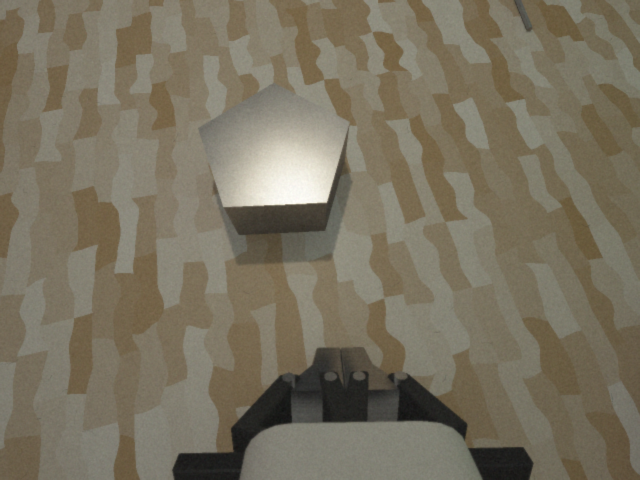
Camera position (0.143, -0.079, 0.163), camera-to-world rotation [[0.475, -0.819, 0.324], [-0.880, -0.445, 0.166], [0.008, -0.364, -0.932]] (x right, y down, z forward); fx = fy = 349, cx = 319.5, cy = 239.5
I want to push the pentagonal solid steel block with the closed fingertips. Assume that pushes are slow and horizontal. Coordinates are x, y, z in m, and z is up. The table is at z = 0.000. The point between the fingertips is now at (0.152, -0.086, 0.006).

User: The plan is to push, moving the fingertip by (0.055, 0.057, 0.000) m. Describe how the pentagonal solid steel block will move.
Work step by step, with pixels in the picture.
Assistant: The push goes from (340, 363) to (289, 204).
In the picture, it goes mostly up.
The center of mass is at (278, 165). Projected to the push's height, it's at (280, 175).
The push's line passes through the center of mass.
Pushing up, through the center of mass, slides it with almost no turn.
Answer: It slides along with almost no turn.
